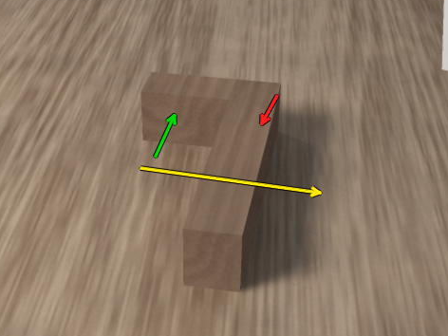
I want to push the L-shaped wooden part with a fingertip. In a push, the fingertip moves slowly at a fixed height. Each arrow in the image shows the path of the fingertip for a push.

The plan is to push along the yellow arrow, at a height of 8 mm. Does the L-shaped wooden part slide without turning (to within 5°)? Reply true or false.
false
